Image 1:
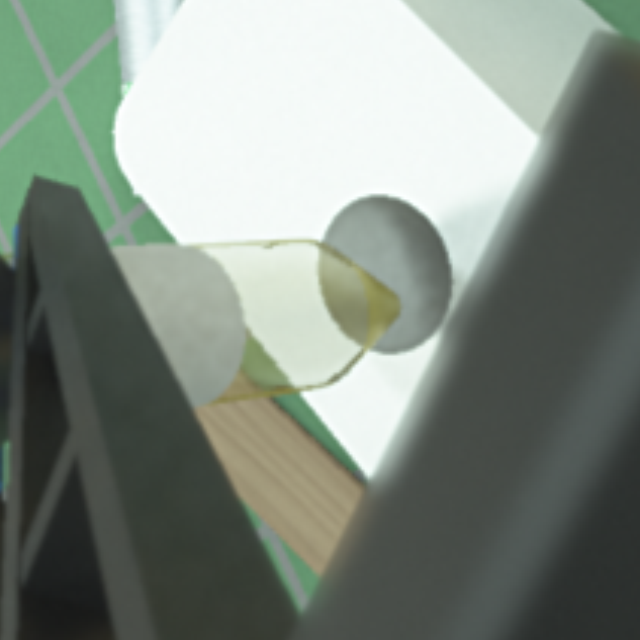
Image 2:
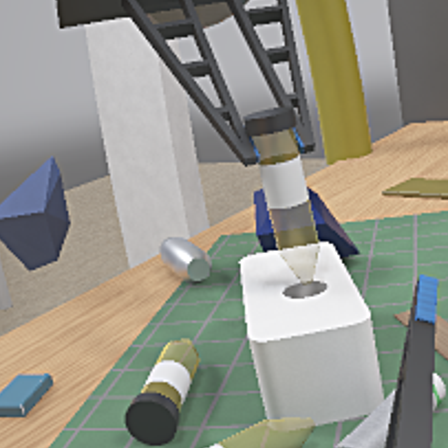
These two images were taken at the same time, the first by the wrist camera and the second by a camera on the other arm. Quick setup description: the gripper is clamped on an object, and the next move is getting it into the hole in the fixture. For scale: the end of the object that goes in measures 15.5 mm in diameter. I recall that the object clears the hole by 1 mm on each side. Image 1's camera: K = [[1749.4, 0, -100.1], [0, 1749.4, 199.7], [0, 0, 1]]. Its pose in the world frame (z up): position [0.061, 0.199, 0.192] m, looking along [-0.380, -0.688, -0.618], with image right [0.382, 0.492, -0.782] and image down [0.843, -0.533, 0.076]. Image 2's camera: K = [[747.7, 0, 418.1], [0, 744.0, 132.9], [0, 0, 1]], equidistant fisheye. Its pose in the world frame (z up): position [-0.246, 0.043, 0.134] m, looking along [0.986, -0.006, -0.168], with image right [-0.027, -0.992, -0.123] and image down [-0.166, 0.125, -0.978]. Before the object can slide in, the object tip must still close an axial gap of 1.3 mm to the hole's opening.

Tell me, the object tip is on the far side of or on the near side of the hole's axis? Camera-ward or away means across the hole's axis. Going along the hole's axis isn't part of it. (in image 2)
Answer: far side
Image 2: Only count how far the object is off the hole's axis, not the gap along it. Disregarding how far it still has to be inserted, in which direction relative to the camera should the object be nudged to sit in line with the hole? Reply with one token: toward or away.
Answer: toward
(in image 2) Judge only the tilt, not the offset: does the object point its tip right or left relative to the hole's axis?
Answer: right
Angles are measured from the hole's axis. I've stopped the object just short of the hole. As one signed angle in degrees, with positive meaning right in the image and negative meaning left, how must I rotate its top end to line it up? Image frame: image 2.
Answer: 3.4°
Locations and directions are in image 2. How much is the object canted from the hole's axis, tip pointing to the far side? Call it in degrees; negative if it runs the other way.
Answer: 1.4
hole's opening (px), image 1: (382, 274)
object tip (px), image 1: (385, 306)
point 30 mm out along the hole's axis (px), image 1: (193, 305)
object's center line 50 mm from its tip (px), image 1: (52, 338)
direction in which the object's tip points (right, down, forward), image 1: [0.77, -0.02, 0.64]
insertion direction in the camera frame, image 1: [0.78, -0.08, 0.62]
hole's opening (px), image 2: (305, 289)
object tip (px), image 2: (307, 283)
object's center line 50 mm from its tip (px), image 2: (278, 157)
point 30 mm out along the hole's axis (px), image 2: (292, 214)
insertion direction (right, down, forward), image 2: [0.12, 0.98, 0.17]
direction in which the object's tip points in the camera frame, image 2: [0.18, 0.96, 0.20]
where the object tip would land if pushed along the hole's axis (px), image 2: (308, 286)
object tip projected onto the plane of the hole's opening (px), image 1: (393, 304)
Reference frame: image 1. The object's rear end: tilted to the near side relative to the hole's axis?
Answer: yes
